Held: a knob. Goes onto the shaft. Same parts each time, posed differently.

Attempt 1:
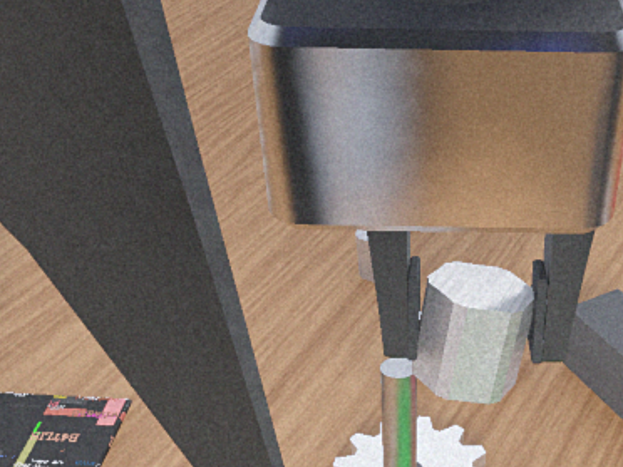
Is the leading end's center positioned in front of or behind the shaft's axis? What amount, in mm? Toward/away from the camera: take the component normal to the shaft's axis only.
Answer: 6 mm in front
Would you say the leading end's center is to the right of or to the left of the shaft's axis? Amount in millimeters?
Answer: 14 mm right

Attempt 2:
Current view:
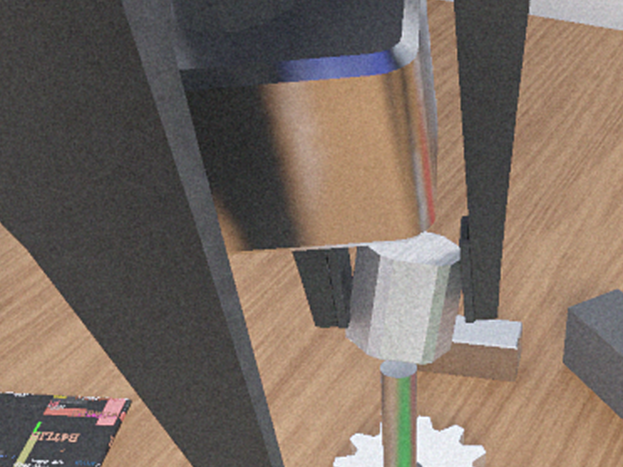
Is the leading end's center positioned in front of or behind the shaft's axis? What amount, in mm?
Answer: 2 mm in front
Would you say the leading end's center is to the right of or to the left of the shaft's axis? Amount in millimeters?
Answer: 0 mm

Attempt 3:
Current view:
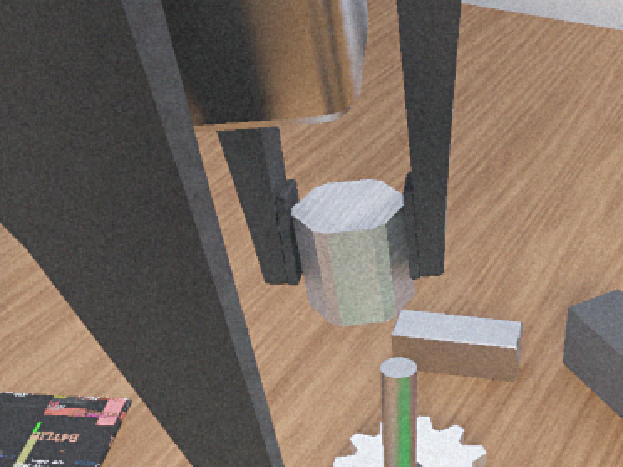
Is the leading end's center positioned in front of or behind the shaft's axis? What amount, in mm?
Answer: 3 mm behind
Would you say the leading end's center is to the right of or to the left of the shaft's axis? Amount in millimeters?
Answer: 8 mm left

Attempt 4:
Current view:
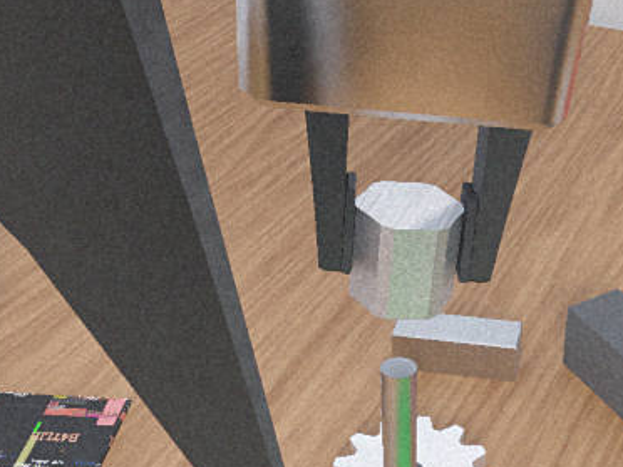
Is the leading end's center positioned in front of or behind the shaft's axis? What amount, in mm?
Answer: 10 mm behind
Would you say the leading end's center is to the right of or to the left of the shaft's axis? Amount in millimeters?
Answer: 1 mm right
